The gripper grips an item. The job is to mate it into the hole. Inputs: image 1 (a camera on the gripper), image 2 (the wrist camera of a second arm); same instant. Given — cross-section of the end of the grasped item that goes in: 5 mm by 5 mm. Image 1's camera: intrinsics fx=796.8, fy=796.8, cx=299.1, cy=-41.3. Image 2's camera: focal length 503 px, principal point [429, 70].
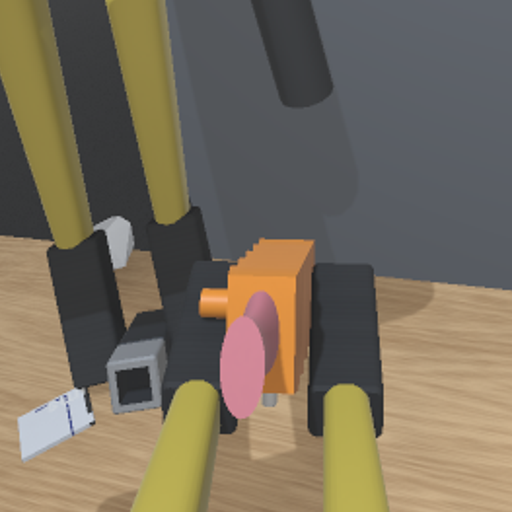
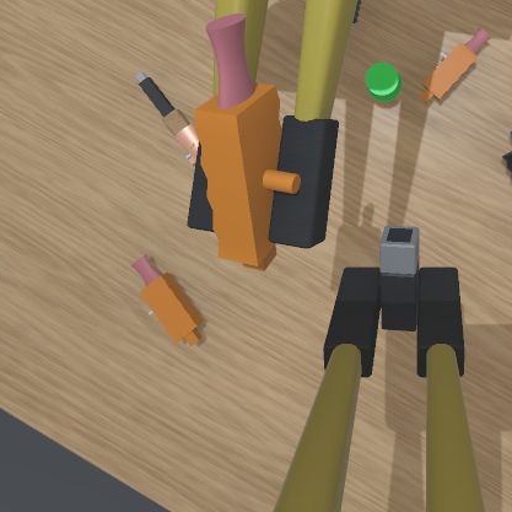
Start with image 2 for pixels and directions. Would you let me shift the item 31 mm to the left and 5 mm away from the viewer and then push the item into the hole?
No. That move goes the wrong way. Swing the item's tail end 9 deg away from the viewer, pivoting on its leading end. Roll it 9 deg anticlockwise, as seen from its tail end. Shift the item 31 mm to the right and 5 mm away from the viewer. Then guide it straight in.
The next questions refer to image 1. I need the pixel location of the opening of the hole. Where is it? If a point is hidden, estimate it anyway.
[134, 385]
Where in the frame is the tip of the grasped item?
[289, 279]
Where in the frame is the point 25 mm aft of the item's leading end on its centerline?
[273, 308]
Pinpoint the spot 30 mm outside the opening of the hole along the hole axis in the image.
[82, 491]
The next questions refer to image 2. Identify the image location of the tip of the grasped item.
[260, 261]
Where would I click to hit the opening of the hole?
[399, 235]
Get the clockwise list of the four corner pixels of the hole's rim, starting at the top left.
[389, 227], [413, 229], [410, 242], [386, 241]
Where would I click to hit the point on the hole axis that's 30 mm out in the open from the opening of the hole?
[398, 115]
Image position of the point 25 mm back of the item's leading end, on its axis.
[246, 163]
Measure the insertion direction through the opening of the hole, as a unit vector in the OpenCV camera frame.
[0.00, 0.97, 0.24]
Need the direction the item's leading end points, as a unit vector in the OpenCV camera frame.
[-0.02, 0.92, 0.40]
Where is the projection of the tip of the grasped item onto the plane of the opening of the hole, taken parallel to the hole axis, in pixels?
[260, 263]
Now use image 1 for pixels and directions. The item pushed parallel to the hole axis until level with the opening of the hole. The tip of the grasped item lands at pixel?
[289, 277]
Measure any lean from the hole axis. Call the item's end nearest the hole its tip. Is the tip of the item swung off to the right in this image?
Yes.
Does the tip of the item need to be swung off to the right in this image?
No.
